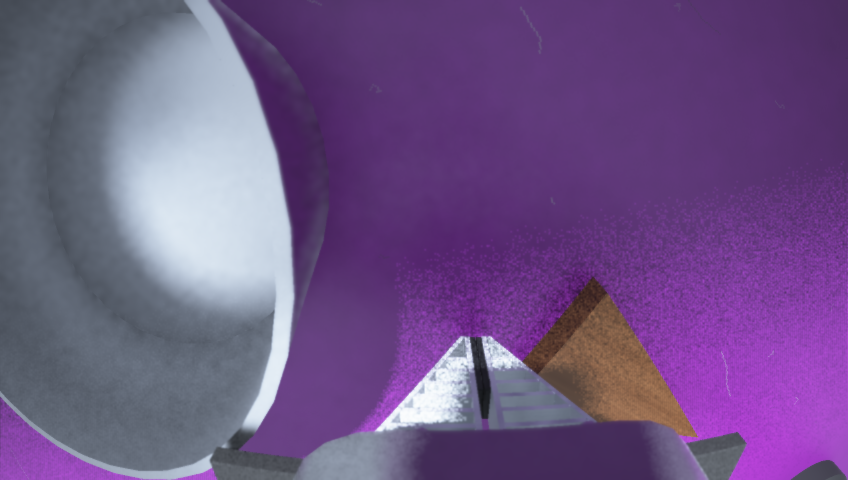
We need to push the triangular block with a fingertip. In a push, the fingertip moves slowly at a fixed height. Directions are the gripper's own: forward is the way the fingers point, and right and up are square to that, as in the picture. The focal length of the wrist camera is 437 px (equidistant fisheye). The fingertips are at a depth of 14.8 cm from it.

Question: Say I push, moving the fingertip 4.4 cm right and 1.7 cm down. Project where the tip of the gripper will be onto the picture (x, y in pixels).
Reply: (585, 384)

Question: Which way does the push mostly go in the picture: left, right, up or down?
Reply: right

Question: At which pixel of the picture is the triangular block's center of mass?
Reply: (608, 377)

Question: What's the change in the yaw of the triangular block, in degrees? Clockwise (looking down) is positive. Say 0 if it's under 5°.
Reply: -14

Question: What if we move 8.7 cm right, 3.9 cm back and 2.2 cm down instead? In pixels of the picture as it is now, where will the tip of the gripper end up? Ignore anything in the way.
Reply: (723, 444)

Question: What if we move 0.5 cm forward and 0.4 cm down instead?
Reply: (472, 352)
